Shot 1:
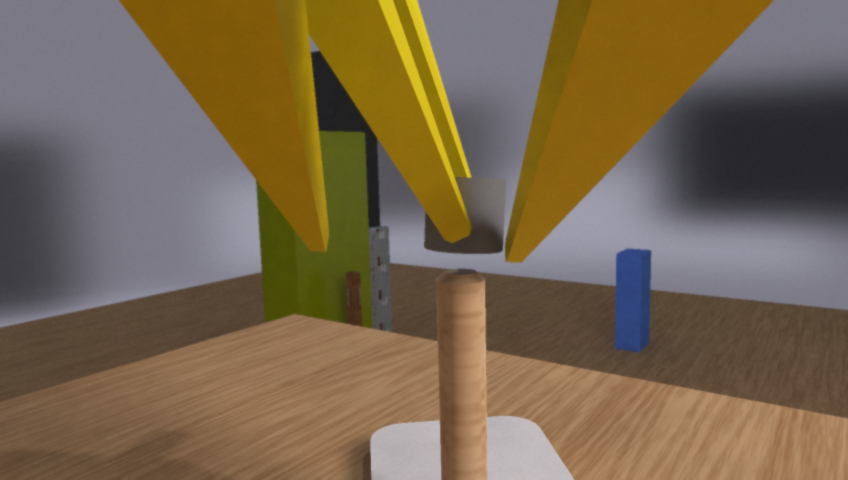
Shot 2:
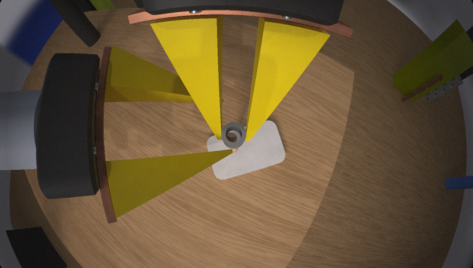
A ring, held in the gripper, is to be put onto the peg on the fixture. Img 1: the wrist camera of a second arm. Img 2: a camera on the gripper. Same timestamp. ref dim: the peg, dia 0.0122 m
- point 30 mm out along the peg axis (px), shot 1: (457, 151)
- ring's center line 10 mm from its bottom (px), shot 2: (233, 135)
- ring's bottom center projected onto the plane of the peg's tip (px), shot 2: (233, 138)
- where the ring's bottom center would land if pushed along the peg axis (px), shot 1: (463, 269)
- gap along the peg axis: 5.1 mm
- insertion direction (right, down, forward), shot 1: [0.03, 0.99, 0.13]

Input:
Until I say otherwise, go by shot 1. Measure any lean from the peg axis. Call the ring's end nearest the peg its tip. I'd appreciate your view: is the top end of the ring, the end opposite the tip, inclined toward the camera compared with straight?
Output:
No

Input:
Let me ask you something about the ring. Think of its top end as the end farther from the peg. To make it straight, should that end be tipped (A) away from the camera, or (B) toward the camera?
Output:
B

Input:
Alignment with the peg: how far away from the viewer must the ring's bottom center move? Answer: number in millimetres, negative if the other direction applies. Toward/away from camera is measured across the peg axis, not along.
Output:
-3.1

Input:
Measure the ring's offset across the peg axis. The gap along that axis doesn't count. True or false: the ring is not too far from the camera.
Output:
False
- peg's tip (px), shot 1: (460, 271)
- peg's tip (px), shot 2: (230, 138)
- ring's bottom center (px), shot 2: (233, 137)
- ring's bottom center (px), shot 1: (463, 249)

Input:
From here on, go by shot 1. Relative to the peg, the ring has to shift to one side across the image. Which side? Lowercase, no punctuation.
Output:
left

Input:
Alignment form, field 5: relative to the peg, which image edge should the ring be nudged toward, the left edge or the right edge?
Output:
Left edge
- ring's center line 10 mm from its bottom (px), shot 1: (464, 210)
